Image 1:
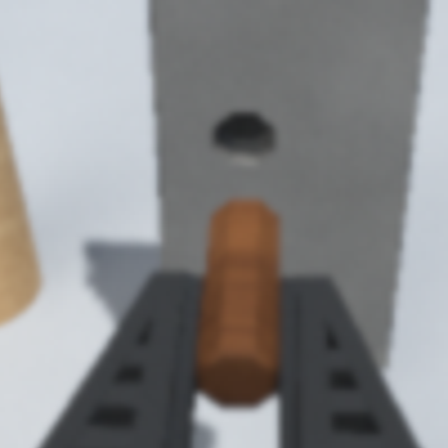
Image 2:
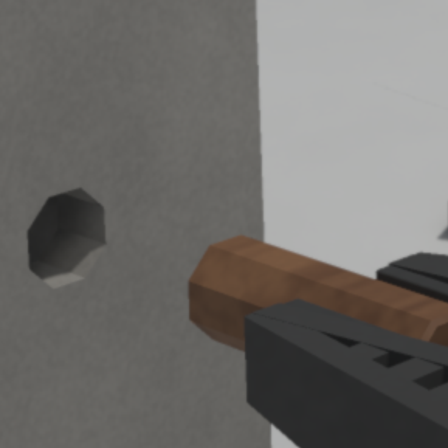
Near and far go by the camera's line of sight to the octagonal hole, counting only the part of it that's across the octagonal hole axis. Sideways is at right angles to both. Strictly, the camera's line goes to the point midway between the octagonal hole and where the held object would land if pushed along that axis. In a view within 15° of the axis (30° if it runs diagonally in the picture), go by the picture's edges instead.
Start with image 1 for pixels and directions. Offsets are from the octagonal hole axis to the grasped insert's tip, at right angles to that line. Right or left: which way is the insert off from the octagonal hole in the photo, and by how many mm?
Right, 0.8 mm
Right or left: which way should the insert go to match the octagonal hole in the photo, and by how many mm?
Left, 0.8 mm
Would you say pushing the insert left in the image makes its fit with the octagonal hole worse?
No
